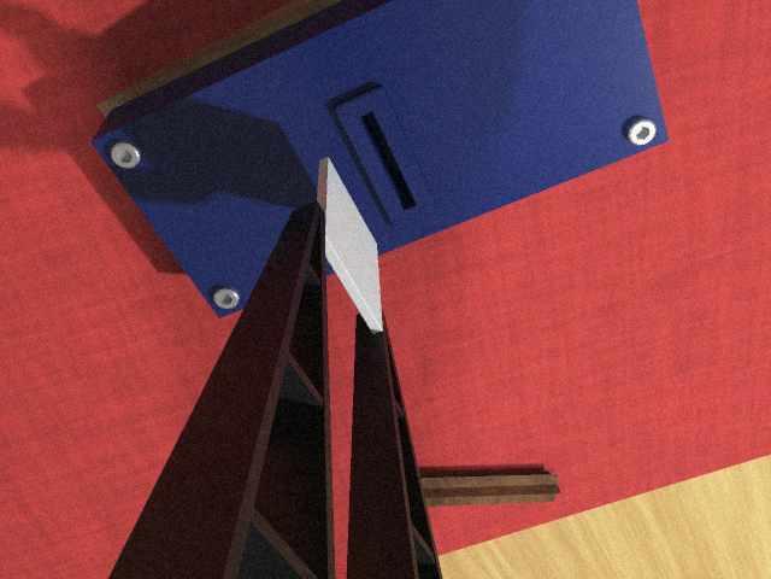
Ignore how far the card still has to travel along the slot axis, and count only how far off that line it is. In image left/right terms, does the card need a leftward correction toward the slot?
No
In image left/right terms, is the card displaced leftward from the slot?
Yes
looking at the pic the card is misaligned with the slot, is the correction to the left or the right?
to the right
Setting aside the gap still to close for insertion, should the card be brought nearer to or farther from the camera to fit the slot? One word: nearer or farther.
nearer
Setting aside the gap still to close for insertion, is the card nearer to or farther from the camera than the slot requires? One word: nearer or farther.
farther
